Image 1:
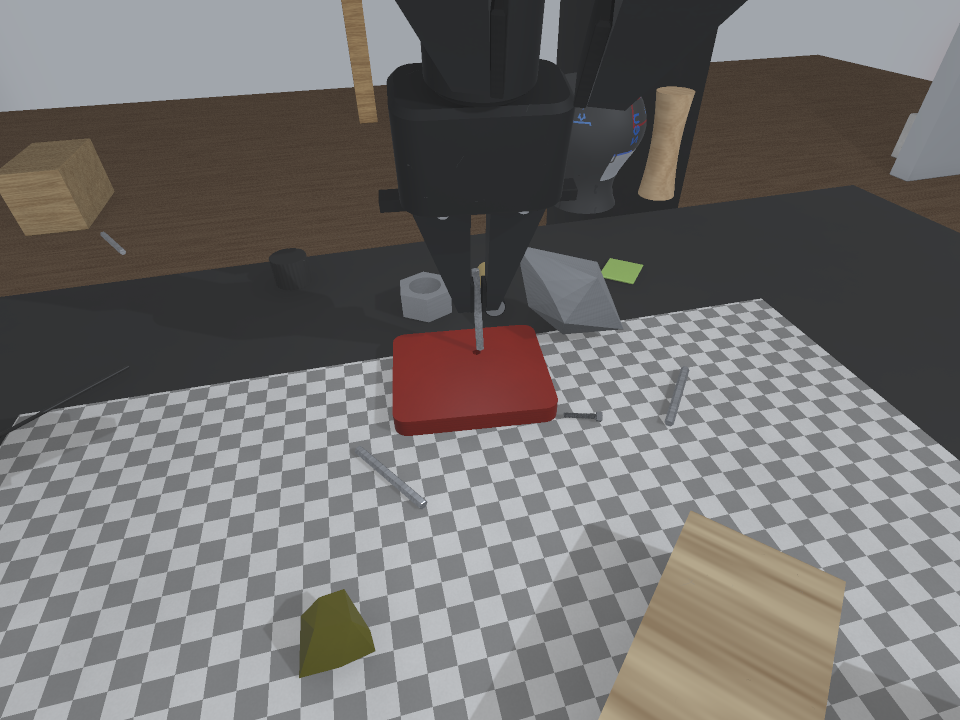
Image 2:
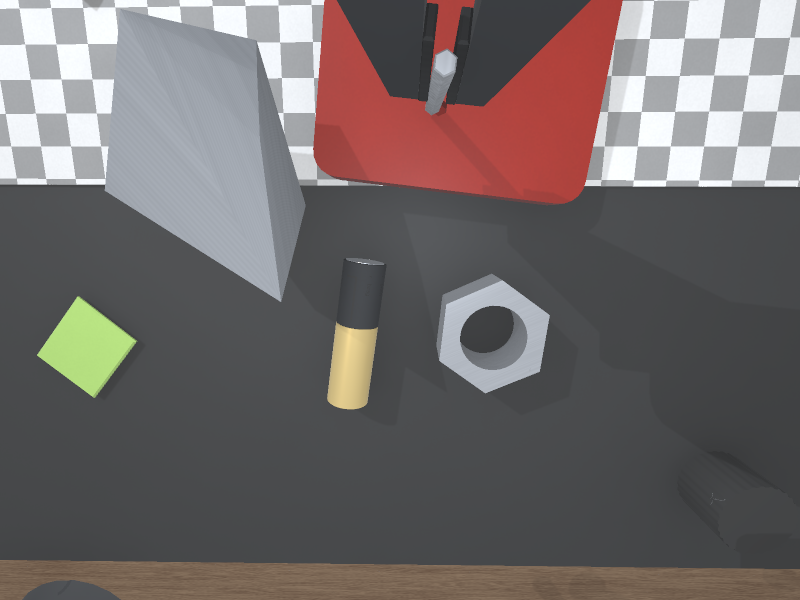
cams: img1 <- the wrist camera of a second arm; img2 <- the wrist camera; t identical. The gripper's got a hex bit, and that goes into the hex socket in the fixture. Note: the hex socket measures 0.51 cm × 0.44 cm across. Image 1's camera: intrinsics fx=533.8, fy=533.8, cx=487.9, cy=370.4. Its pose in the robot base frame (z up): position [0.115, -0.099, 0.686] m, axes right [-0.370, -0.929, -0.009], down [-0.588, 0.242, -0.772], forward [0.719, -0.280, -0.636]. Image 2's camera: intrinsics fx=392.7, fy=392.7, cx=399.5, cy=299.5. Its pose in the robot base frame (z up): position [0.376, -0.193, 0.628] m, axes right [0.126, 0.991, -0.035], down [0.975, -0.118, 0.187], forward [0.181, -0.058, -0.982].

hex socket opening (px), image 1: (476, 352)
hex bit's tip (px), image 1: (480, 348)
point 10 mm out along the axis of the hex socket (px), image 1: (476, 338)
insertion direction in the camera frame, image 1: [0.01, 0.77, 0.64]
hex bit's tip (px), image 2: (432, 106)
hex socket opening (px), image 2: (439, 107)
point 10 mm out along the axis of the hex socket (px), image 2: (441, 96)
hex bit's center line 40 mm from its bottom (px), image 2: (442, 73)
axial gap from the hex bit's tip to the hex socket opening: 1.8 mm
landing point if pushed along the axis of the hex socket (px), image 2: (432, 108)
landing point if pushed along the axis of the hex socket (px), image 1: (480, 351)
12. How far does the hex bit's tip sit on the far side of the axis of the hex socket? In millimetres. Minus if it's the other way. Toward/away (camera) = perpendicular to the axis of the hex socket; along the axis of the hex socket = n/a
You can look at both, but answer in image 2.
-0.7
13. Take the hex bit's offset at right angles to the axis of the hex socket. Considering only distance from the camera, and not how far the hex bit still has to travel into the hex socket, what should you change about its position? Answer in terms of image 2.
Move it farther from the camera
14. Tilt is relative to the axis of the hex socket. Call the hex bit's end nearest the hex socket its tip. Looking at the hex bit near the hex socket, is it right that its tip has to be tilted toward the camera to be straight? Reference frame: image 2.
Yes
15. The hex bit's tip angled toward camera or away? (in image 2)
away
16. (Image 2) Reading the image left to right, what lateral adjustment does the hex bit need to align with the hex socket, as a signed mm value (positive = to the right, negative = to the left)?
+2.1 mm
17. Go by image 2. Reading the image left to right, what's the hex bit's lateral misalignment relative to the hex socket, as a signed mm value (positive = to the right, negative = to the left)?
-2.1 mm
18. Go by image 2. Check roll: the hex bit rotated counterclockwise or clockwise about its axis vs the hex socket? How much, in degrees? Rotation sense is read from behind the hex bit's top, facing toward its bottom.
0 degrees
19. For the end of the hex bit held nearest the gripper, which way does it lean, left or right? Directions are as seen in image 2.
right
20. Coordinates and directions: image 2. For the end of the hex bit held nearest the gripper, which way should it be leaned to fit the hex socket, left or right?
left
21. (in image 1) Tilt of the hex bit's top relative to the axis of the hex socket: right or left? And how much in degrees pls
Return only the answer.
left, 2 degrees
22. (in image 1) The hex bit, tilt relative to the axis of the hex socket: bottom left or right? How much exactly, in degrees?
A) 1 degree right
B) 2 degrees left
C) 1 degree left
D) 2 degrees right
D
